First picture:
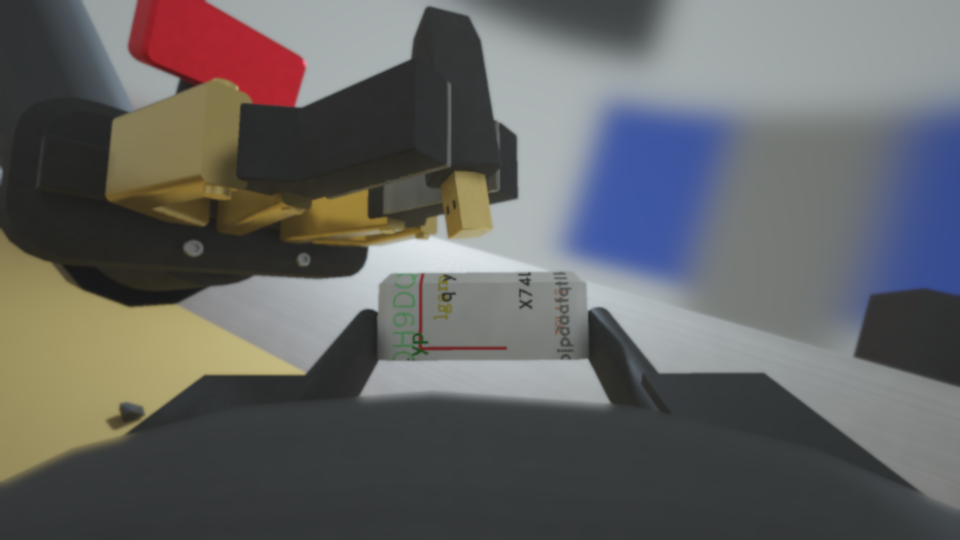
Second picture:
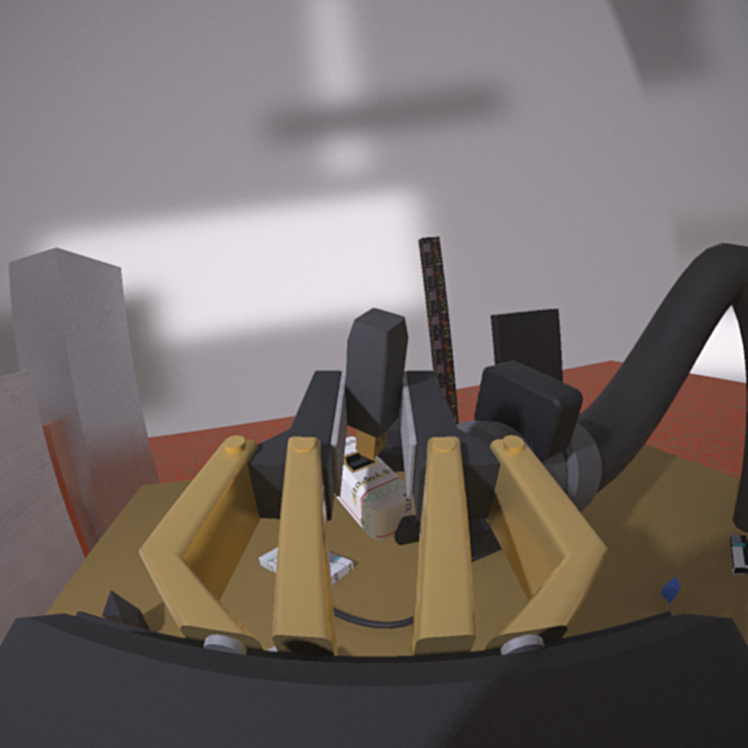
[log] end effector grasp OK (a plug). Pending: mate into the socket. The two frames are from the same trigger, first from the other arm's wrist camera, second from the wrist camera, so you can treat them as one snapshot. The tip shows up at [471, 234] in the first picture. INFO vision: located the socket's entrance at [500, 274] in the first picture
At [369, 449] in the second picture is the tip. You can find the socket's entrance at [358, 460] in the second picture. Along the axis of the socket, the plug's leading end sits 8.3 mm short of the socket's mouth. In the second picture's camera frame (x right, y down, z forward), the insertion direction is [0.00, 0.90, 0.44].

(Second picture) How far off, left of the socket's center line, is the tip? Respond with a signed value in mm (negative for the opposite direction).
-3.7
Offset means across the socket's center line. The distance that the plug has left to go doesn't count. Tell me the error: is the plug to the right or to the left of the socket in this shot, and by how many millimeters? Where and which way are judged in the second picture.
To the right, 3.7 millimeters
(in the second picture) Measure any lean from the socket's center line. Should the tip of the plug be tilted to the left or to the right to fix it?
The tip should be tilted to the right.
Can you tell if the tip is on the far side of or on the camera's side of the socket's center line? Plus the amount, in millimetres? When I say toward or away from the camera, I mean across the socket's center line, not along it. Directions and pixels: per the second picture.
Camera's side, 4.7 mm
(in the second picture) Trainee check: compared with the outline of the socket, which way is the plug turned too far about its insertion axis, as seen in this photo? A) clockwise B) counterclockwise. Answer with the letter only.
B
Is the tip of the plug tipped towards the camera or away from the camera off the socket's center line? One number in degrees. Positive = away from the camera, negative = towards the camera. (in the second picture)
7
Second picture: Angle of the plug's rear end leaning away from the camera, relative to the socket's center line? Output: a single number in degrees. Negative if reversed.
-7
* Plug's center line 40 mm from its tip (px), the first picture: [444, 55]
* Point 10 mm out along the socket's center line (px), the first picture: [500, 226]
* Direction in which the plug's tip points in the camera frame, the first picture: [0.15, 0.98, -0.12]
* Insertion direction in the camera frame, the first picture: [0.01, 0.99, -0.11]
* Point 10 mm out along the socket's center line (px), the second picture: [358, 436]
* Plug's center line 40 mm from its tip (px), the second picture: [378, 339]
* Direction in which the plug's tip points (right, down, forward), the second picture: [-0.06, 0.83, 0.55]
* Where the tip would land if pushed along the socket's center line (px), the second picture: [369, 468]
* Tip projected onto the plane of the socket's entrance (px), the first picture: [471, 274]
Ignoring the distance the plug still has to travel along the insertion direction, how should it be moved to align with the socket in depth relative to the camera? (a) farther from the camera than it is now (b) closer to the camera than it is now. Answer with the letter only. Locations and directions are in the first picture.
a
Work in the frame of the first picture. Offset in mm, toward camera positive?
0.7 mm
